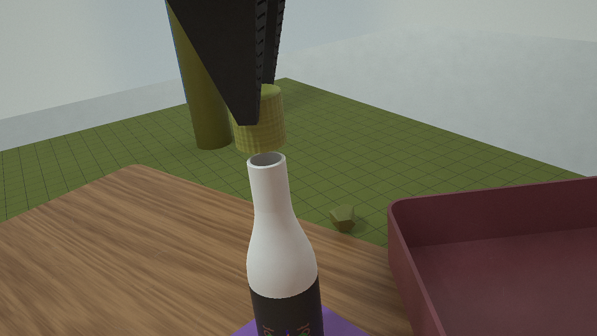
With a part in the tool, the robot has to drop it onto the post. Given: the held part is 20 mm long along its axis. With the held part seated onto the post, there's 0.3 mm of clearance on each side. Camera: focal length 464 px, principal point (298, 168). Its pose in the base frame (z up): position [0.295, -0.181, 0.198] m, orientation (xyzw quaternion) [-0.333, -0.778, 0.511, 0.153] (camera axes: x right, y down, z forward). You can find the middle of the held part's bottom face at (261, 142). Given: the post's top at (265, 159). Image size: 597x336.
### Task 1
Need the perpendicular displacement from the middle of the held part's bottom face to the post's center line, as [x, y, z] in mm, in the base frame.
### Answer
[2.0, 4.1, 0.0]
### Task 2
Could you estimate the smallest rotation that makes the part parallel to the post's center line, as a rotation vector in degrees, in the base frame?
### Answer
[2, -2, 0]
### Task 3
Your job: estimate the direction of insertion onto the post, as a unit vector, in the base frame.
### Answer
[0.00, 0.00, -1.00]
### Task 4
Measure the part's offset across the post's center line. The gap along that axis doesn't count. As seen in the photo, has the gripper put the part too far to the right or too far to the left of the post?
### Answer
It has put it too far to the left.
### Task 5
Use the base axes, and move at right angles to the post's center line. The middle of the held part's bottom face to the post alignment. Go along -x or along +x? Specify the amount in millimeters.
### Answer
+x, 2.0 mm
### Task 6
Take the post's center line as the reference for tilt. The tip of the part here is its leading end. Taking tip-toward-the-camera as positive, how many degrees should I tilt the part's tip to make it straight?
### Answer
3 degrees
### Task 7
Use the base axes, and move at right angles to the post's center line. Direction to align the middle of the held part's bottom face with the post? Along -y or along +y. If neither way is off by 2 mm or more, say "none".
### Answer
+y
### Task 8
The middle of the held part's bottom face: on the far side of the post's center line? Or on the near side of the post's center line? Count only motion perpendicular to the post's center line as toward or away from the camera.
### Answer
Far side
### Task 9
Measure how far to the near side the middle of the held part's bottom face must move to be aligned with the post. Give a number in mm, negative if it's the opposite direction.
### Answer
4.5
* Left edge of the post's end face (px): (246, 162)
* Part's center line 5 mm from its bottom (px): (259, 130)
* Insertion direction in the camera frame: [0.10, 0.90, 0.43]
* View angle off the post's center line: 66 deg
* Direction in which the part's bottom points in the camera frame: [0.10, 0.88, 0.47]
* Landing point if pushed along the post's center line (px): (263, 154)
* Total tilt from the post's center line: 3 deg
